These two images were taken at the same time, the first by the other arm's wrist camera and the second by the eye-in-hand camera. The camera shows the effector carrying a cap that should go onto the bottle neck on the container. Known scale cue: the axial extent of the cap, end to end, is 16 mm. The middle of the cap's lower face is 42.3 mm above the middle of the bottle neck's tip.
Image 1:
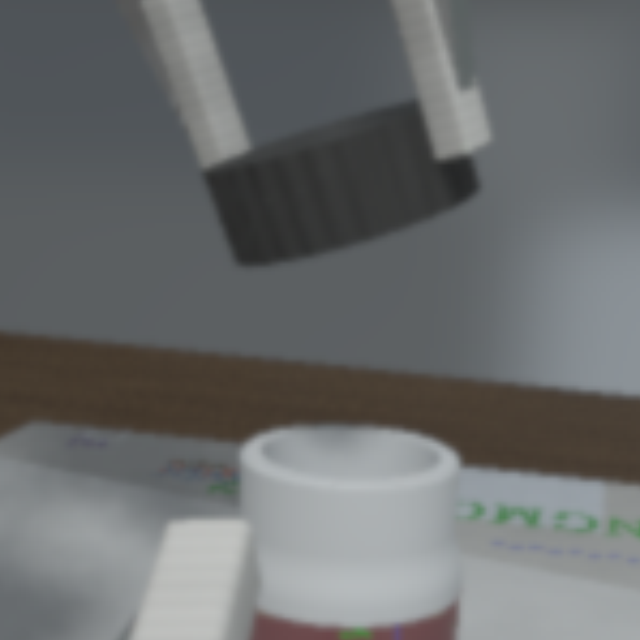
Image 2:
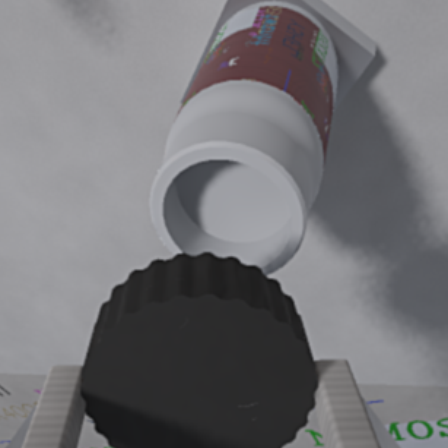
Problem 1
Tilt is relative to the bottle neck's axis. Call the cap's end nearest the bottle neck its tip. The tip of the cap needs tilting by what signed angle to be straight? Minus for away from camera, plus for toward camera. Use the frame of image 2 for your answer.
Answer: +18°

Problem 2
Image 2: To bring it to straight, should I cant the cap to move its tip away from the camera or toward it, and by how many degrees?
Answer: Tip toward the camera, 18°

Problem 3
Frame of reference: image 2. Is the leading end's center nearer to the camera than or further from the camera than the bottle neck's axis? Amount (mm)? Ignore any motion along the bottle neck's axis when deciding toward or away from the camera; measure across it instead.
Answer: Further, 2.0 mm

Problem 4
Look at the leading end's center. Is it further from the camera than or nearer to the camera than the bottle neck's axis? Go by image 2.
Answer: Further

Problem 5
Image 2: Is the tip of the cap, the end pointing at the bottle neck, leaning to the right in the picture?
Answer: No

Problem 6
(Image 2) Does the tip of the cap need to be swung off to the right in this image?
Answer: Yes.

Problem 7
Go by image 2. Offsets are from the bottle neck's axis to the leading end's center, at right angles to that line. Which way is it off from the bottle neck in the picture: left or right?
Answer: Right

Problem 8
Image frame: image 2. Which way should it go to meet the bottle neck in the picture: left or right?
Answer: Left

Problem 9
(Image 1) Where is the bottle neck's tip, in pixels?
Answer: (351, 452)

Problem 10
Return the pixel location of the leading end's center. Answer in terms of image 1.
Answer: (358, 223)

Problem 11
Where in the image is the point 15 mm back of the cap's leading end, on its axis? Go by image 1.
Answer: (331, 139)

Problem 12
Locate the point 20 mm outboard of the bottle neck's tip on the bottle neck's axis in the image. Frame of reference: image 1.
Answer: (355, 349)

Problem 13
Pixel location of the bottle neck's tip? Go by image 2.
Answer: (225, 222)

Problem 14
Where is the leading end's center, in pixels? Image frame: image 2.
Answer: (199, 351)

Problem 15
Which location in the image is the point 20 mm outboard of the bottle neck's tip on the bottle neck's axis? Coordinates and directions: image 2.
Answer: (209, 273)

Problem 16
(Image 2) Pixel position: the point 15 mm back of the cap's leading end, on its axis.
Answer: (199, 395)

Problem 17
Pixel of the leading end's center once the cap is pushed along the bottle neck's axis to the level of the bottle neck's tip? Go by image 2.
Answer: (234, 231)

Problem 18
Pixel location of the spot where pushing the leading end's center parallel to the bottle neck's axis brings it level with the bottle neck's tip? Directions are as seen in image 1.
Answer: (350, 447)
